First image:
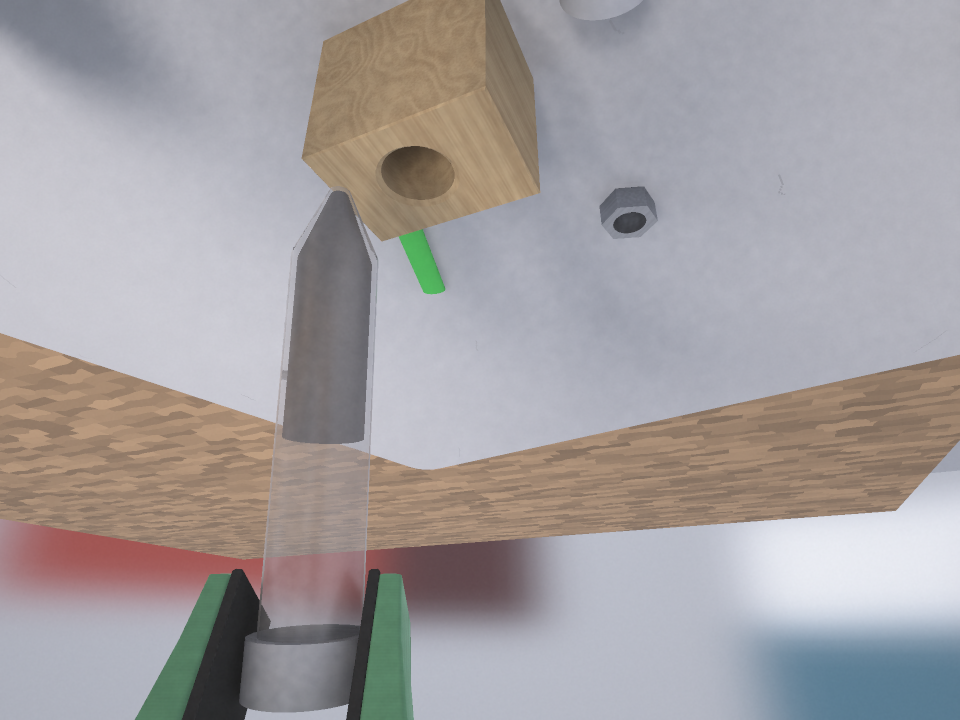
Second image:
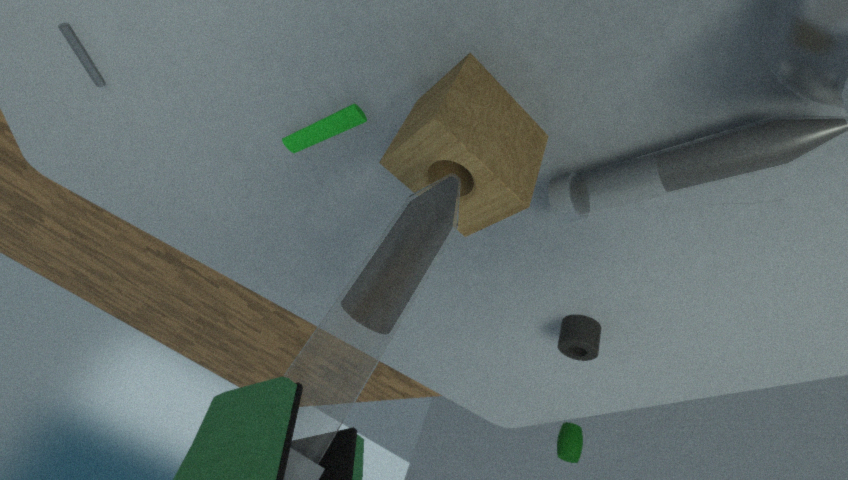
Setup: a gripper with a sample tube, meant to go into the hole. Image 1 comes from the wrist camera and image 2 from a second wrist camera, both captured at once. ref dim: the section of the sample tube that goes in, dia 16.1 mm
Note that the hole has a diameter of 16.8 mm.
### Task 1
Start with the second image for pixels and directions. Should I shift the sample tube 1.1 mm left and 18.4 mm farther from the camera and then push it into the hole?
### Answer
No. Swing the sample tube's tail end 7.1° right and 6.9° closer to the camera, pivoting on its tip. Then make that move, and slide it straight in.

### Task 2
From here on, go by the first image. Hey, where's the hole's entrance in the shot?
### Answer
(417, 178)

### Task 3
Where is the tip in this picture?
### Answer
(339, 192)

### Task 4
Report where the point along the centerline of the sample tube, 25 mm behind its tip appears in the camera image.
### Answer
(332, 311)

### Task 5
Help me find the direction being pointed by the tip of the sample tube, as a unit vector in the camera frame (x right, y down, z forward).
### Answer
[-0.01, -0.96, 0.29]

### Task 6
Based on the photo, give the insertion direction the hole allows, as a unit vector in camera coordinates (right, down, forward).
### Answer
[0.00, -0.90, 0.45]

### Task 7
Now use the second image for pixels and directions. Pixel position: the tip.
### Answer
(454, 178)

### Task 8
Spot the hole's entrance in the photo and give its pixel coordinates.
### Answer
(449, 181)

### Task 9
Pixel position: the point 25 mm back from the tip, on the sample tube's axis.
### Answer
(412, 243)

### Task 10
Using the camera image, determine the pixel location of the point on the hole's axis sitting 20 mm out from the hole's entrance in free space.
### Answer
(430, 223)

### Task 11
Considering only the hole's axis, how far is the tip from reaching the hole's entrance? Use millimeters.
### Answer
15.8 mm

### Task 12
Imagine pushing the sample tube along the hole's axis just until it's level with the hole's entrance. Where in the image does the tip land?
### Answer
(469, 145)

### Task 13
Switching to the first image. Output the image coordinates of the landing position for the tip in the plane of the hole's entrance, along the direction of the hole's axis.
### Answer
(348, 133)

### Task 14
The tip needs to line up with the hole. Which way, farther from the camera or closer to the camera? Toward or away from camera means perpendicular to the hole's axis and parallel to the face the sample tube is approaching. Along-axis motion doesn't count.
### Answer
farther

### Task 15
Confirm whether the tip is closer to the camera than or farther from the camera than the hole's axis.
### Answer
closer

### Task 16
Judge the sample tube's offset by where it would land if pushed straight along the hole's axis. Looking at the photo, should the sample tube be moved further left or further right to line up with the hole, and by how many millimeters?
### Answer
Further right, 15.7 mm

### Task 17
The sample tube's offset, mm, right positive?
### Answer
-15.7 mm
